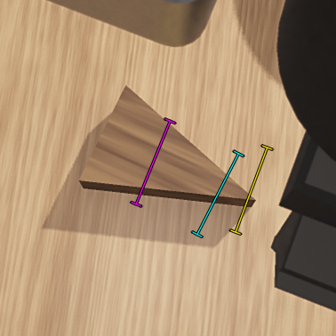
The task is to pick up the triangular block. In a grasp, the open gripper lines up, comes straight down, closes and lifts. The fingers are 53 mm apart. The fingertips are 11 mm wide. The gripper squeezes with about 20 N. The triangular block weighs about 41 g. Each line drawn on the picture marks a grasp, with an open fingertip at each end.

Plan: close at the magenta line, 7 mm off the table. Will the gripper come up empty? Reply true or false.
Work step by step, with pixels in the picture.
Open fingertips: (136, 204) and (170, 121)
Way in: clear.
The fingers overlap it by 17 mm from their tips.
Width at the pads: 43 mm
Once gripped, the pads press on it about 20° from head-on.
Weight: about 41 g
Center of mass: (153, 159), 0 mm horizontally from the middle of where it's gripped
The pads can hold that.
Answer: false
